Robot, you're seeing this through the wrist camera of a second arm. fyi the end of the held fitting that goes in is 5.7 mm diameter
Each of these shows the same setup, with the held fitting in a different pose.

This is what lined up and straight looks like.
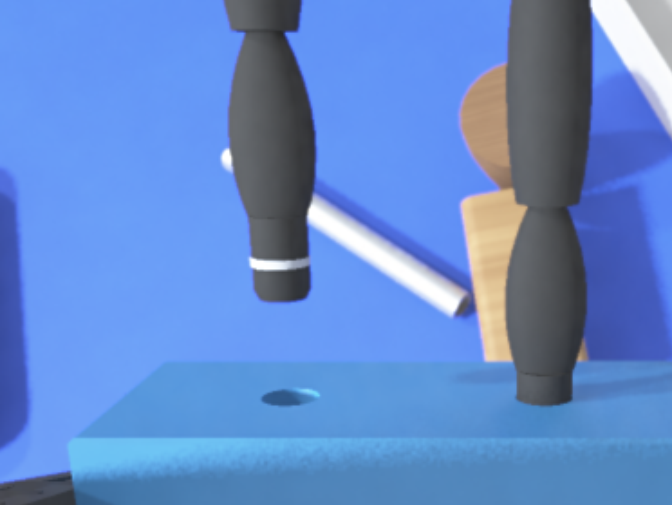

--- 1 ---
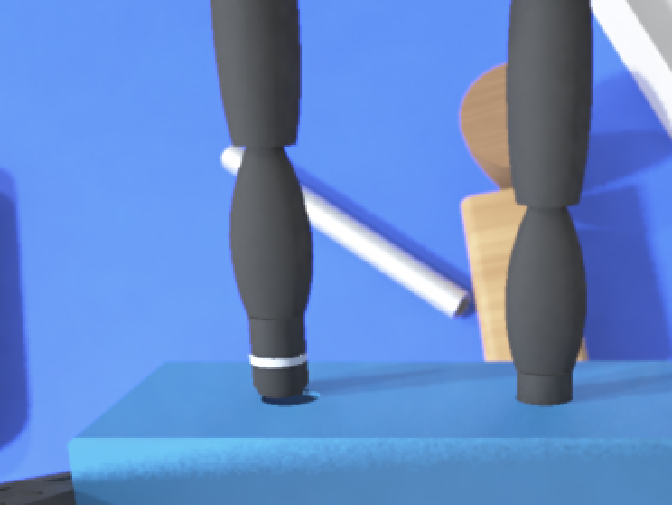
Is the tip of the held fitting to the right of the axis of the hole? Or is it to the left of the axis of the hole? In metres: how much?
Left, 0.0008 m
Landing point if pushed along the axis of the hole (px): (281, 392)
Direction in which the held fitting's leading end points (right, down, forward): [0.00, 0.95, 0.31]

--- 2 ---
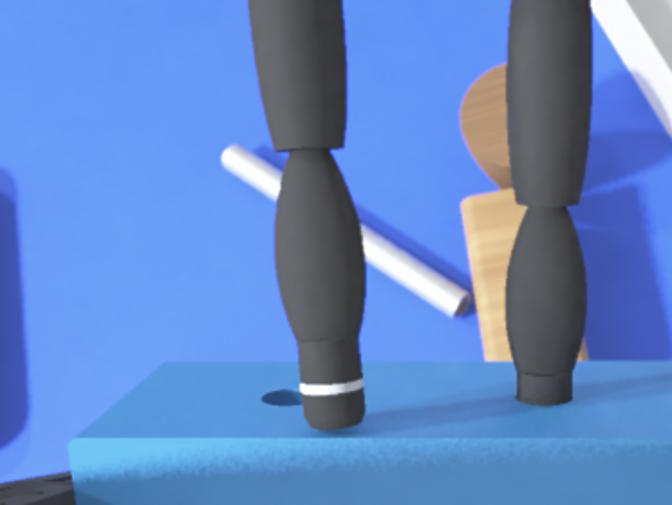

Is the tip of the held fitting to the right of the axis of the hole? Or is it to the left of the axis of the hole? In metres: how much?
Right, 0.0042 m
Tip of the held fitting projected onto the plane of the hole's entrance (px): (336, 428)
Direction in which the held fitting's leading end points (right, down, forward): [0.06, 0.98, 0.20]

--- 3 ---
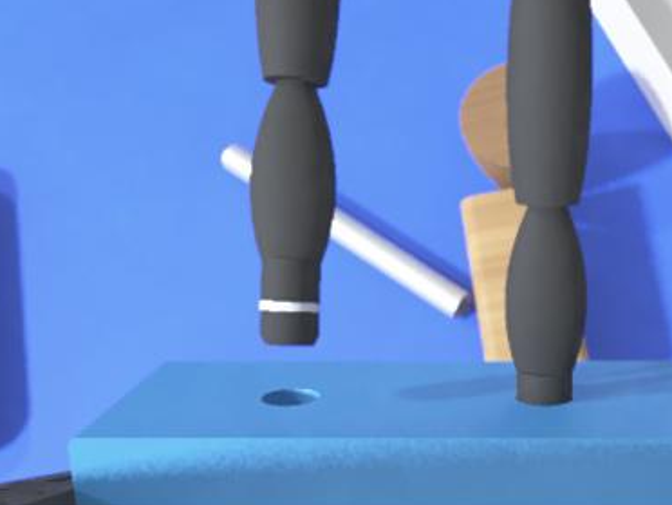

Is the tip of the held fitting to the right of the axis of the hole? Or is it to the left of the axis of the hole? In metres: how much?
Right, 0.0003 m
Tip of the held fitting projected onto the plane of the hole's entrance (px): (293, 408)
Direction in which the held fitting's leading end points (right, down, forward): [-0.05, 0.99, 0.11]

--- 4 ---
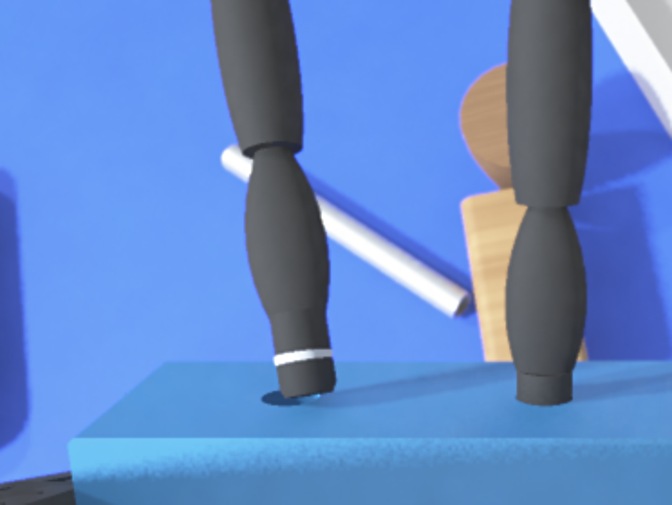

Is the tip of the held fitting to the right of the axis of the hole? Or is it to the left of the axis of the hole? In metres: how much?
Right, 0.0020 m
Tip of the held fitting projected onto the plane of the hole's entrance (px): (310, 404)
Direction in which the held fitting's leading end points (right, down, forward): [0.15, 0.99, -0.01]

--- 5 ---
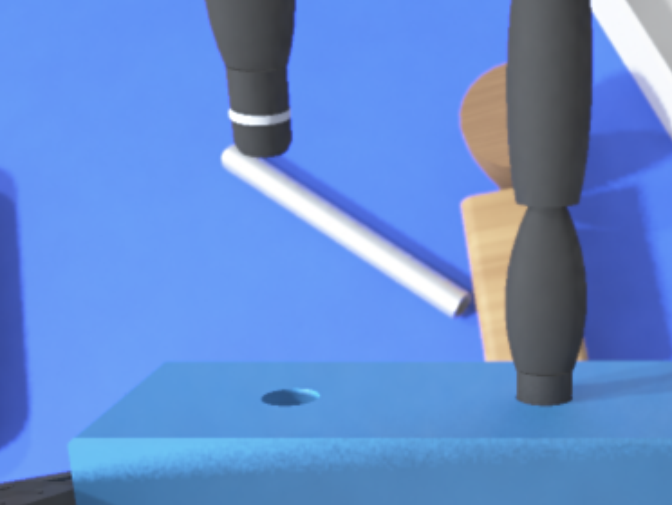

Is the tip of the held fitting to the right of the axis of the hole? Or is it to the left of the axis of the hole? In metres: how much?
Left, 0.0009 m
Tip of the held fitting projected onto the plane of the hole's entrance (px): (281, 387)
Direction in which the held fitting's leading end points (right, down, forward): [-0.04, 0.83, 0.56]

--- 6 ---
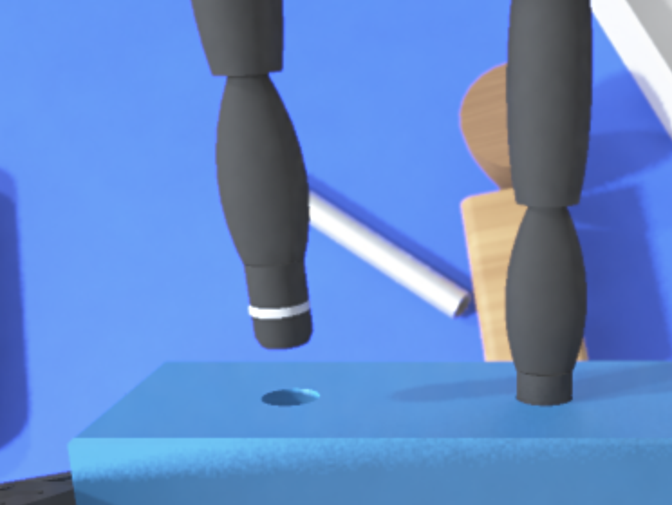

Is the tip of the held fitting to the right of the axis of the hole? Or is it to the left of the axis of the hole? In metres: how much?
Left, 0.0001 m
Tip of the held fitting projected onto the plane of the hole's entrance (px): (290, 408)
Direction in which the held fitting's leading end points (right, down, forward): [0.05, 0.92, 0.38]

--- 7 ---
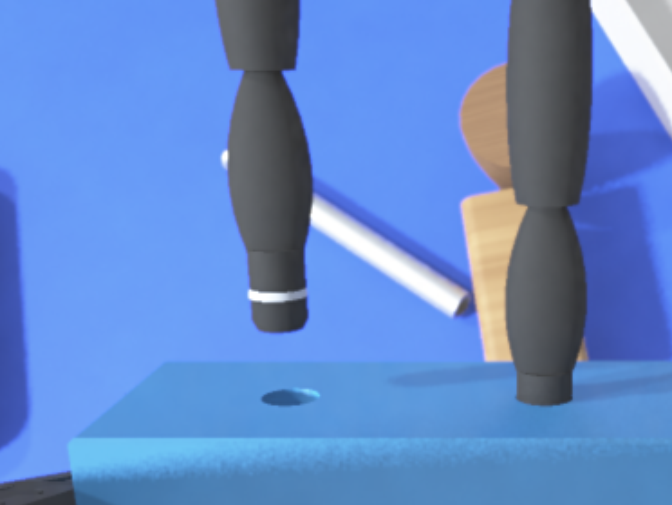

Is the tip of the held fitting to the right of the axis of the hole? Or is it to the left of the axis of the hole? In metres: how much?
Left, 0.0004 m
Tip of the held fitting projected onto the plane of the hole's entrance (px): (285, 393)
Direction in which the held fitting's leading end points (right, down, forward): [0.00, 0.95, 0.32]
